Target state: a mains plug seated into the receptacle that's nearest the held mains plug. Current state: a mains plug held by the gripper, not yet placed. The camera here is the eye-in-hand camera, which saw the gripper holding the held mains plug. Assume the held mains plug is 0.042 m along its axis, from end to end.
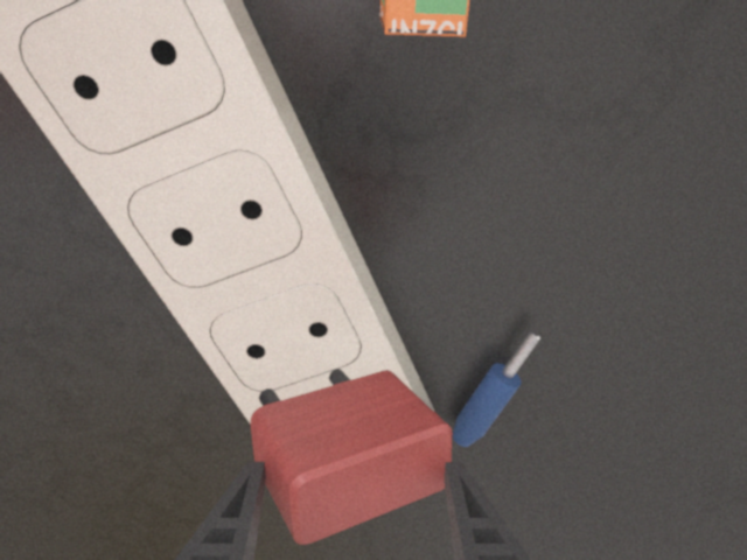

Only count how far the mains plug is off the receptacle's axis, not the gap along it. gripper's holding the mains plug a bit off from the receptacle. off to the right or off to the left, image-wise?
to the right
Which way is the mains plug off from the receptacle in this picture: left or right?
right
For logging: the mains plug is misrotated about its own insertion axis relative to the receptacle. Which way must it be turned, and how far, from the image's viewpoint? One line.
counterclockwise 23 degrees
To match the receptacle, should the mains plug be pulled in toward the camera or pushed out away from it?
Pulled in
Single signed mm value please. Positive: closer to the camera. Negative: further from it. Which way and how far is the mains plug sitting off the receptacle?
-1.6
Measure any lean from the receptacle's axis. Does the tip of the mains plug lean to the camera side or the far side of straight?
It leans to the far side, by 13°.
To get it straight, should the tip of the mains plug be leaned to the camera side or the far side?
Lean it 13° to the camera side.
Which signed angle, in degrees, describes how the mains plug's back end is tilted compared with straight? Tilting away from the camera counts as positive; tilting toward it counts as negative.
-13°
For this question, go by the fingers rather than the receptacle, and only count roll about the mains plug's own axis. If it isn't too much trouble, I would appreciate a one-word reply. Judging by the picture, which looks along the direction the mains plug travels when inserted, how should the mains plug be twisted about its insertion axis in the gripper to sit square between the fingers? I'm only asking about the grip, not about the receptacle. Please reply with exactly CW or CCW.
CW
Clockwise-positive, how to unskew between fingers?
+2°
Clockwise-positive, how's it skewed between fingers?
-2°
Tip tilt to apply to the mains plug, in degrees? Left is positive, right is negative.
-23°
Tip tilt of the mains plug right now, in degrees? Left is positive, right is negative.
+23°
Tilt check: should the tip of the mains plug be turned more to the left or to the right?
right
